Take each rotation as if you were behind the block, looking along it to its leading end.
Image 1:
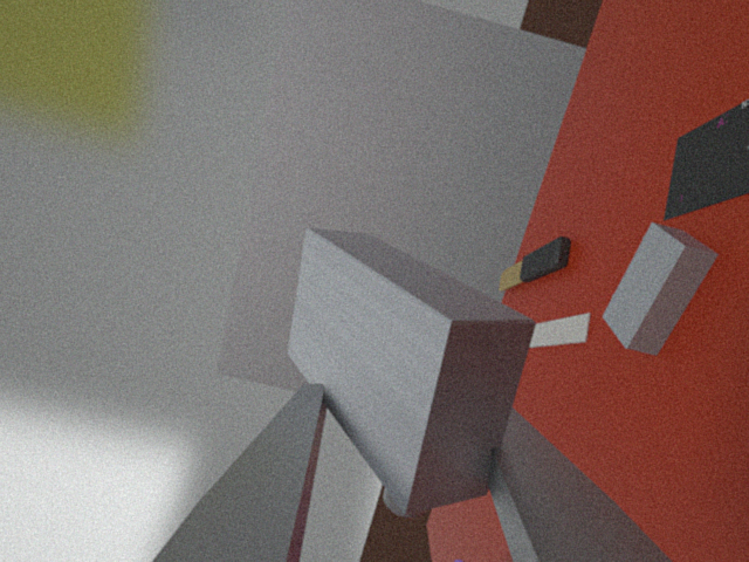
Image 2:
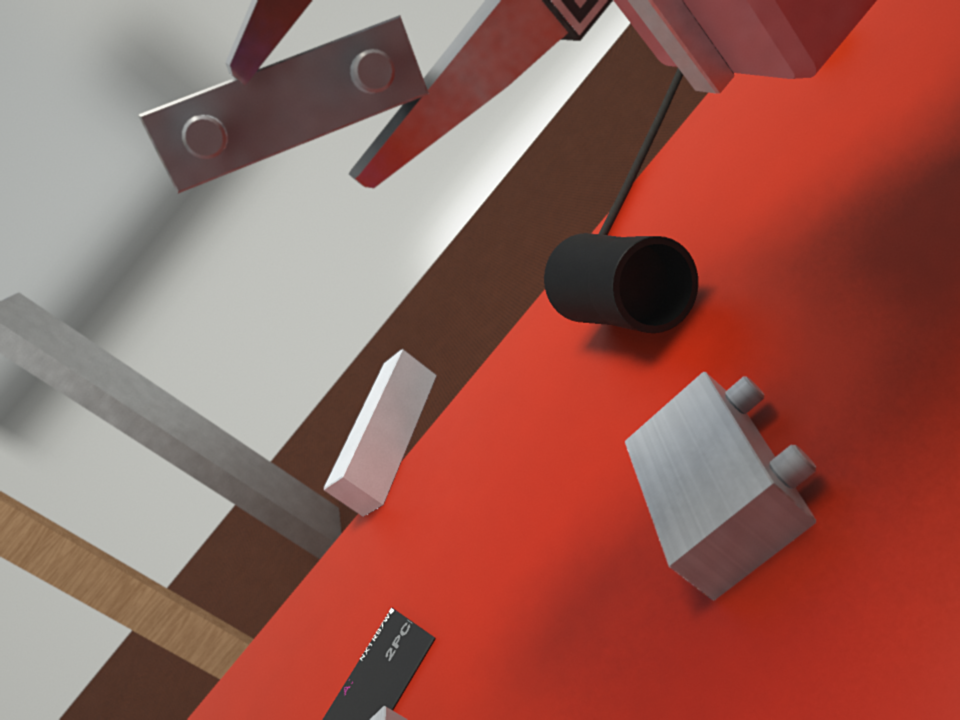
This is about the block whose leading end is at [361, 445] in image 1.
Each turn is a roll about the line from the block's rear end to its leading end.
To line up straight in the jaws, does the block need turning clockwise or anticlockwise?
clockwise
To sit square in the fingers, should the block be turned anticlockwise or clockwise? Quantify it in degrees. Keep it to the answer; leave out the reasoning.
clockwise, 28°
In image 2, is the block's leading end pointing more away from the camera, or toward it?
toward
